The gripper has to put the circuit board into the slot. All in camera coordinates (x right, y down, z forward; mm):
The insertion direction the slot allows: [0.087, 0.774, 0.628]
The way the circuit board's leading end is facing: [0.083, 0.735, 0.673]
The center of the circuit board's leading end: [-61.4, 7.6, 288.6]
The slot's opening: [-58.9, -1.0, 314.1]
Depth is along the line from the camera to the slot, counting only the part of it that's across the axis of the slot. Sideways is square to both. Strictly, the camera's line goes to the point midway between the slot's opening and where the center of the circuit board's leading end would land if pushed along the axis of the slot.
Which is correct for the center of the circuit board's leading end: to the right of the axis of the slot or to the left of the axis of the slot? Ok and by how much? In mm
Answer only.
9.6 mm left
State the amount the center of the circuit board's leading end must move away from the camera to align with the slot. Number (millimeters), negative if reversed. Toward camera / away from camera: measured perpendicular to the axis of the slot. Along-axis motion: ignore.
23.4
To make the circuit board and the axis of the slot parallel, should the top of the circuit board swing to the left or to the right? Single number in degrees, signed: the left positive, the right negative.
-0.8
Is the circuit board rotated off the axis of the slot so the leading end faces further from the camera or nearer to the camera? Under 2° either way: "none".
further
